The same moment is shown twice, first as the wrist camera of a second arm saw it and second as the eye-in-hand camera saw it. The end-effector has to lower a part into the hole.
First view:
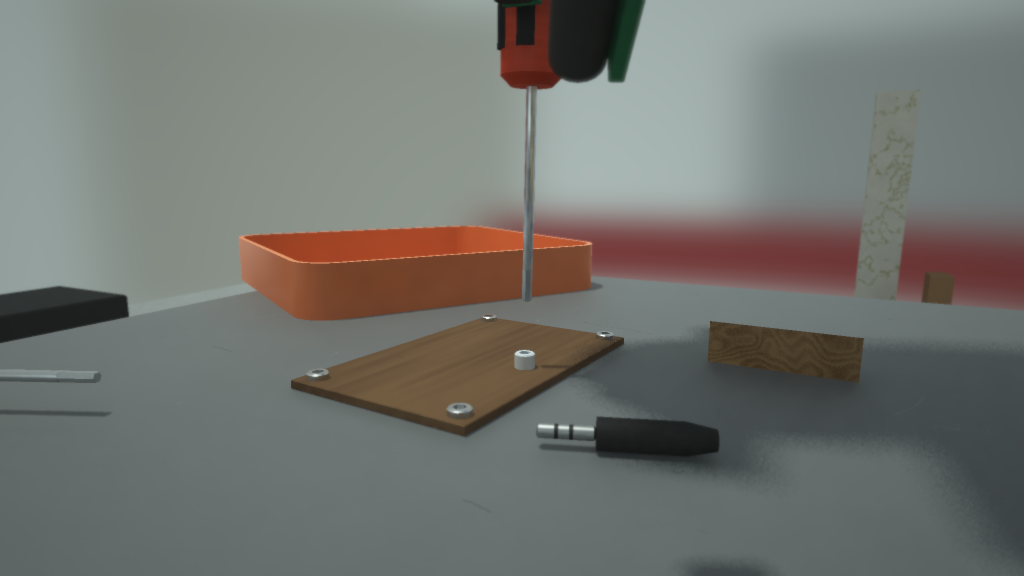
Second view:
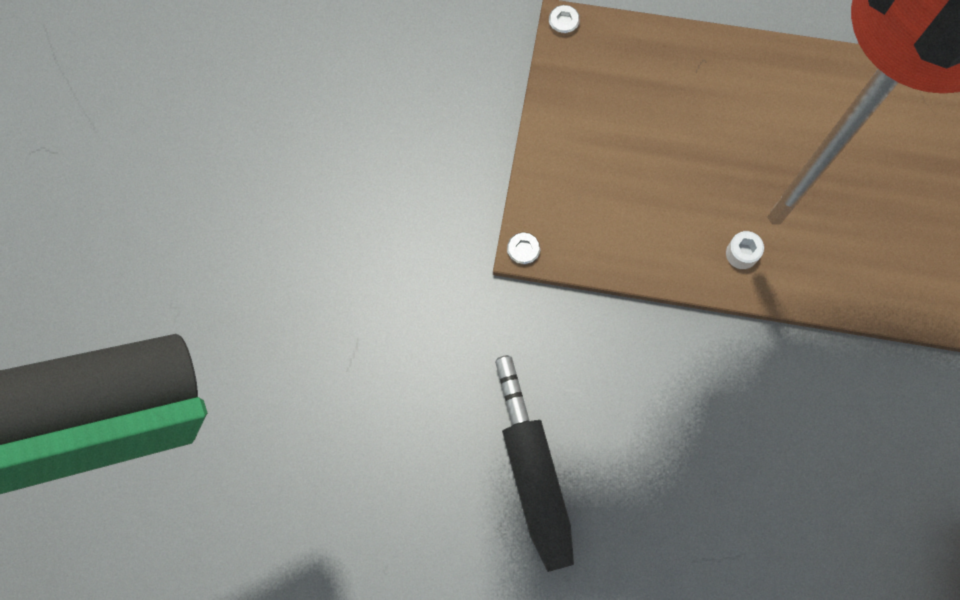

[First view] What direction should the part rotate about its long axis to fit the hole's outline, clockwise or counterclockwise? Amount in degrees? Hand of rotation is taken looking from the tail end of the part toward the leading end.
clockwise, 9°
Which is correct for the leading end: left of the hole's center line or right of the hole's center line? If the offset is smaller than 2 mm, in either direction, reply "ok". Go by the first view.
ok
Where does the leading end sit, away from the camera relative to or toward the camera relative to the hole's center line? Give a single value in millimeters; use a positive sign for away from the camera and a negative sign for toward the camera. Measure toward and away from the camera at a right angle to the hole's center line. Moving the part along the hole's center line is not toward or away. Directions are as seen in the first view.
1.0
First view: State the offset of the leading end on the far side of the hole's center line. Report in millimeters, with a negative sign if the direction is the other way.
1.0
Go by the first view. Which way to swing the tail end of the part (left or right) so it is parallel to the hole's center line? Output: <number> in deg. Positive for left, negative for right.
1
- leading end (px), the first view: (526, 300)
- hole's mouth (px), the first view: (524, 352)
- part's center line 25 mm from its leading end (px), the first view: (528, 221)
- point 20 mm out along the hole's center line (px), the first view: (525, 290)
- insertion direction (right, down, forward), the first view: [-0.01, 0.98, 0.18]
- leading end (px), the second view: (775, 217)
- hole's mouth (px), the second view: (747, 246)
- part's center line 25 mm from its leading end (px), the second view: (818, 163)
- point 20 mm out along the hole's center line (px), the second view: (774, 210)
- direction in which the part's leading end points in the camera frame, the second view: [0.02, 0.25, 0.97]
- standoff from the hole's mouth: 16.7 mm
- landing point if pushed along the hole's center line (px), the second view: (753, 246)
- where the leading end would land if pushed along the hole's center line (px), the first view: (526, 351)
